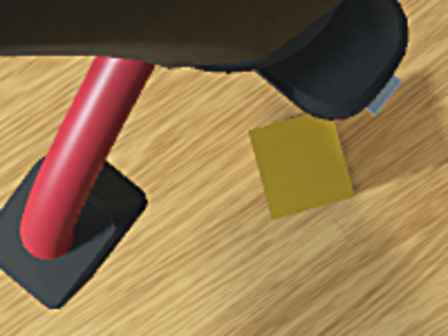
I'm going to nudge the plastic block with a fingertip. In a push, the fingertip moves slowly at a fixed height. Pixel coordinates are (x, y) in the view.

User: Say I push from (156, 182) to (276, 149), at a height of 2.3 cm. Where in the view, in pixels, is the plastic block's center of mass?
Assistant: (302, 164)

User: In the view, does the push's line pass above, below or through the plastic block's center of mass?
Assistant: Above it

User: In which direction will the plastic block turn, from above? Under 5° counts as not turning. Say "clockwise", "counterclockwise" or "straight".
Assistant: clockwise
